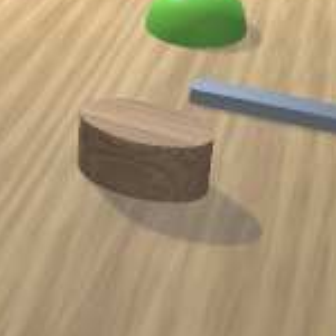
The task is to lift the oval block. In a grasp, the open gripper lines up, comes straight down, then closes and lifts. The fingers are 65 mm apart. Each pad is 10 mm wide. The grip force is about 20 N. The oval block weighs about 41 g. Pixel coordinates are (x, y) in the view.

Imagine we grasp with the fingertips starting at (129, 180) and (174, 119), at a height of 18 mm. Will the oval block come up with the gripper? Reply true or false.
true
